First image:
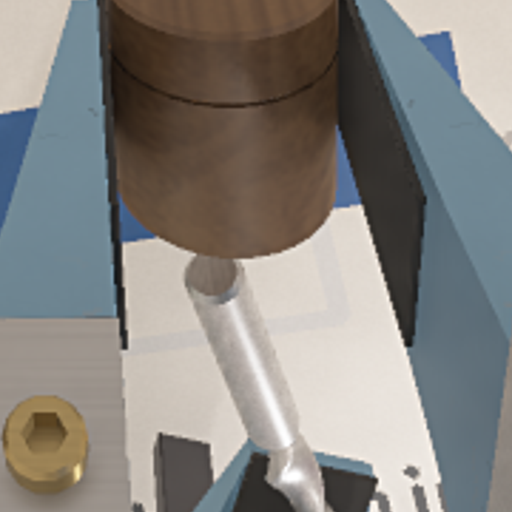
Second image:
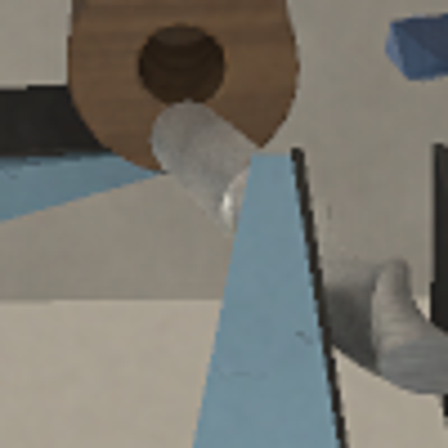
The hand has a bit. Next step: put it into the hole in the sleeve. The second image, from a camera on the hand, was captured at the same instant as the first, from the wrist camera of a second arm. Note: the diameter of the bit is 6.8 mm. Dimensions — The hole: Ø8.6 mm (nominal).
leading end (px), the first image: (212, 272)
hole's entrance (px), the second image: (182, 68)
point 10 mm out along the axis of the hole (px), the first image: (225, 252)
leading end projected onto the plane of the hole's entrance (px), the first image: (209, 178)
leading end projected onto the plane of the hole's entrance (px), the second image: (182, 83)
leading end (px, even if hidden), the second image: (186, 138)
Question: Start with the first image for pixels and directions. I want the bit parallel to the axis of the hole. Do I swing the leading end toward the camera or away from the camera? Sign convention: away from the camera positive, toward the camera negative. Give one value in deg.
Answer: 12.3
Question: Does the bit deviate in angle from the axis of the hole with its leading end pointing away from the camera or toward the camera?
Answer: toward
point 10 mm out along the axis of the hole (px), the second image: (185, 110)
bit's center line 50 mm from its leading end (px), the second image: (345, 281)
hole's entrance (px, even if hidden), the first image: (223, 177)
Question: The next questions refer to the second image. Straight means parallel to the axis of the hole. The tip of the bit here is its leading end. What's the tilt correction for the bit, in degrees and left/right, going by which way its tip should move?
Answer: 11.0° right
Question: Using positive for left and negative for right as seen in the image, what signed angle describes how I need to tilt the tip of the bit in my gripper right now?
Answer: -11.0°
